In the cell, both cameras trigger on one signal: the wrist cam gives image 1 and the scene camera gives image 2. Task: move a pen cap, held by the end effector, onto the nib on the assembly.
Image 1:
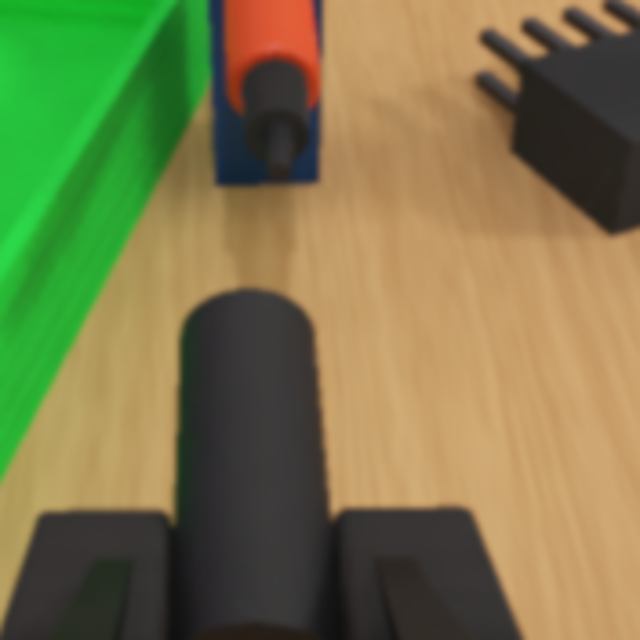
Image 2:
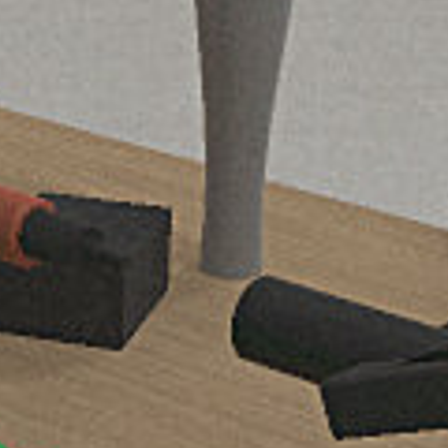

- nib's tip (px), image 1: (279, 173)
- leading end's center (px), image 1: (247, 338)
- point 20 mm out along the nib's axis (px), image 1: (287, 291)
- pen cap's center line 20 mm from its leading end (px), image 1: (251, 504)
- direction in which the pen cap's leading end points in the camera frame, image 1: [0.05, -0.63, 0.77]
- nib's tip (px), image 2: (126, 262)
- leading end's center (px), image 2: (256, 317)
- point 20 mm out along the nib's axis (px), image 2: (234, 298)
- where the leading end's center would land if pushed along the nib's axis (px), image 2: (109, 268)
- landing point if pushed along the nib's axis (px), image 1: (243, 174)
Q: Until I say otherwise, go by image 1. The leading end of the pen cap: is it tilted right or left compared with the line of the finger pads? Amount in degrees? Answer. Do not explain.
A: 0 deg
